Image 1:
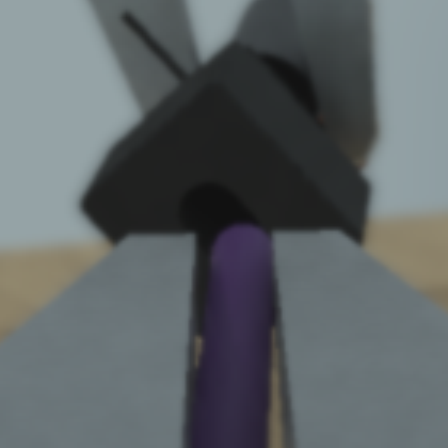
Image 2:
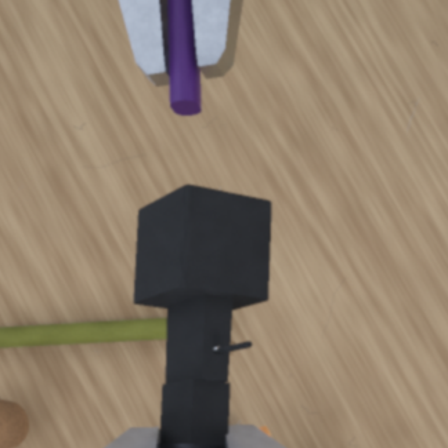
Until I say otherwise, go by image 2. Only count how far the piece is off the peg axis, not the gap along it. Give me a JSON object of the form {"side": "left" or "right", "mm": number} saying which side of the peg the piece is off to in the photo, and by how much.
{"side": "right", "mm": 2}
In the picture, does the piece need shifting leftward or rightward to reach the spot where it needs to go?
It needs shifting leftward.
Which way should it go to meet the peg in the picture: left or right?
Left
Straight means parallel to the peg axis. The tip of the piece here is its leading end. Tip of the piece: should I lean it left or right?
Left.
